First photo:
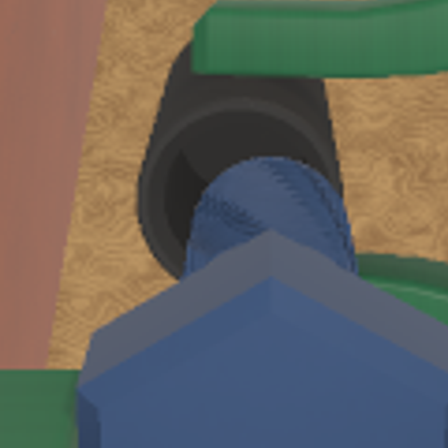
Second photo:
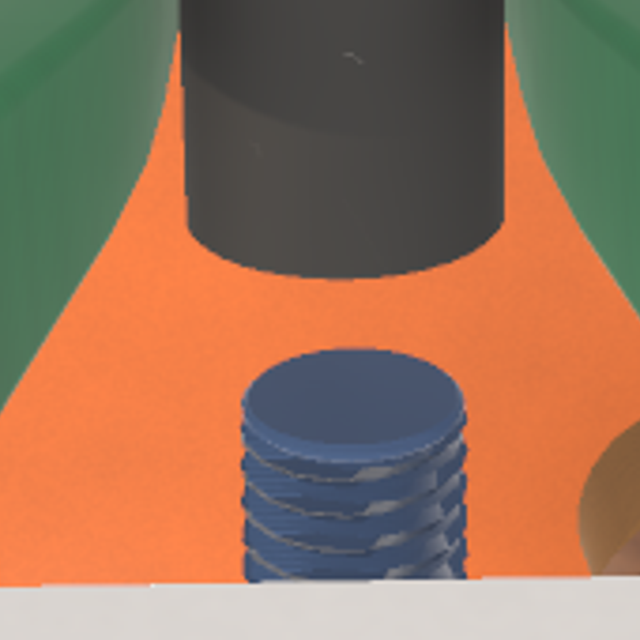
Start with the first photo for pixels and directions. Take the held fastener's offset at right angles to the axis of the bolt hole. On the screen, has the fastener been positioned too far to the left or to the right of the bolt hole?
It has been positioned too far to the right.
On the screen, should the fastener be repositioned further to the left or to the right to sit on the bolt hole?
It should be repositioned further to the left.
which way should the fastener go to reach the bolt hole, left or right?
left
